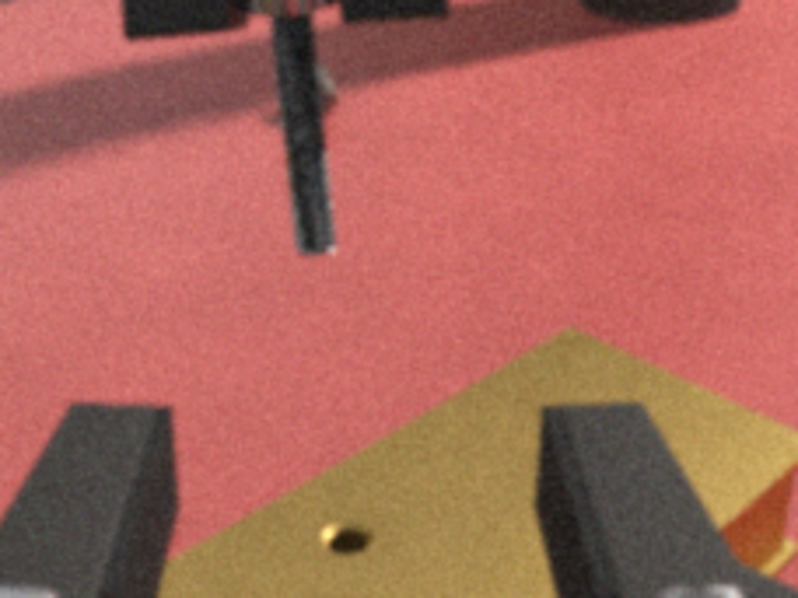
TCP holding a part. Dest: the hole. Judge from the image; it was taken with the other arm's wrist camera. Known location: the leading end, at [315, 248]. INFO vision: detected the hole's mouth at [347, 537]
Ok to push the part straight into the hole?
Yes. It's lined up and straight, so push it straight in.
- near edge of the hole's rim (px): [349, 550]
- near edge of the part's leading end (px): [317, 257]
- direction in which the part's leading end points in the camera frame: [0.08, 0.88, 0.48]
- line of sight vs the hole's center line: 49°
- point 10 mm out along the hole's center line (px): [342, 490]
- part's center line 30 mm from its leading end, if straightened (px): [293, 42]
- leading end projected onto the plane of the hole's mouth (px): [348, 537]
